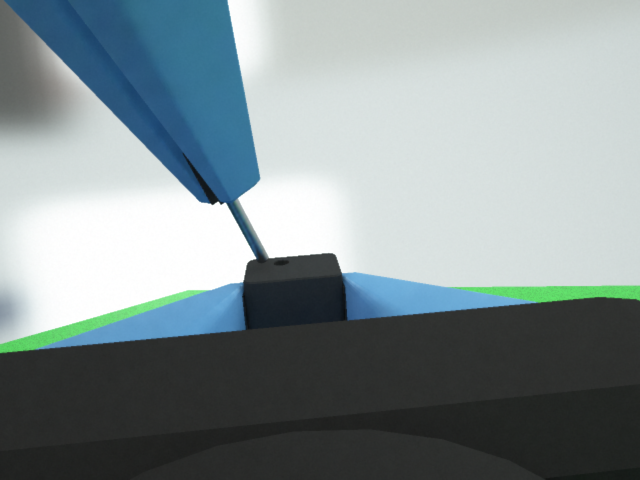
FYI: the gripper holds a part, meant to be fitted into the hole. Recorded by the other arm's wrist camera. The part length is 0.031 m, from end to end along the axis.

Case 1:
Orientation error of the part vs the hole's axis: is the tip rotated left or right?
right
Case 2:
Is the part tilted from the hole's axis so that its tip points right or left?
right
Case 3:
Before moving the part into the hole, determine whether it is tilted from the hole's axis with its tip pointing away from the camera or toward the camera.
away
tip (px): (264, 260)
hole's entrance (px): (281, 262)
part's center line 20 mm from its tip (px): (236, 209)
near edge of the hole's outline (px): (281, 265)
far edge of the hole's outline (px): (280, 260)
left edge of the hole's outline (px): (273, 263)
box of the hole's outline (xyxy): [273, 260, 288, 265]
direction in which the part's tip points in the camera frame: [0.39, 0.83, 0.41]
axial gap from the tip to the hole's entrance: 1.6 mm
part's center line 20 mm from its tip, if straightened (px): (258, 202)
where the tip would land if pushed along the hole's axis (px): (264, 265)
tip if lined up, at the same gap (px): (280, 258)
